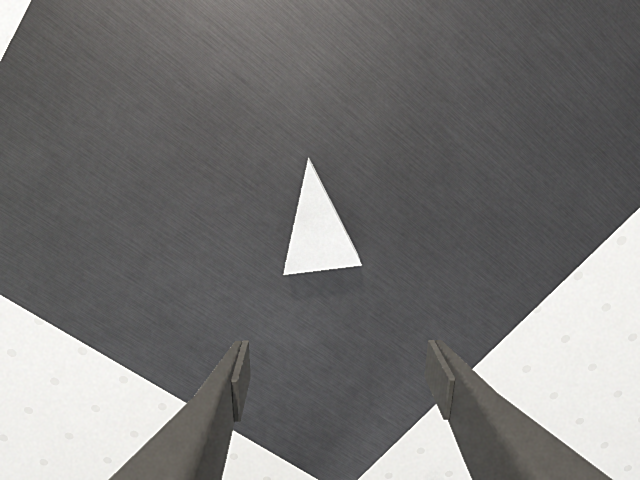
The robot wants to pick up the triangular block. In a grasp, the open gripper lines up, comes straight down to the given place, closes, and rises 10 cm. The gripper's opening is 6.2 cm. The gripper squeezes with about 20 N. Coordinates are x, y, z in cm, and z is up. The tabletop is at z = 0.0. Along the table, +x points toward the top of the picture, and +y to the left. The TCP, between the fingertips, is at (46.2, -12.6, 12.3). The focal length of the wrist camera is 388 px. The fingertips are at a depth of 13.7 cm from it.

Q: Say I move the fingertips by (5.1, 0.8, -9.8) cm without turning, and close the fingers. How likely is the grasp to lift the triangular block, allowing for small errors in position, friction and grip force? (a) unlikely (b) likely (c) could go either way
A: a

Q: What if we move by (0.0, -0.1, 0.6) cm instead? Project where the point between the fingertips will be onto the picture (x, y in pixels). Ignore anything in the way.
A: (342, 368)

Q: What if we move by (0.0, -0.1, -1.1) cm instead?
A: (339, 340)

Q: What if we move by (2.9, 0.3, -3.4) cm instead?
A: (327, 248)

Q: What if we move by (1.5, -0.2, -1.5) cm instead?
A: (341, 299)

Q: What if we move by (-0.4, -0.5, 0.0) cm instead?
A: (353, 368)

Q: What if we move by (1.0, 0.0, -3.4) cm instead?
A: (334, 291)

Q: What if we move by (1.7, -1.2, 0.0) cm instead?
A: (373, 315)
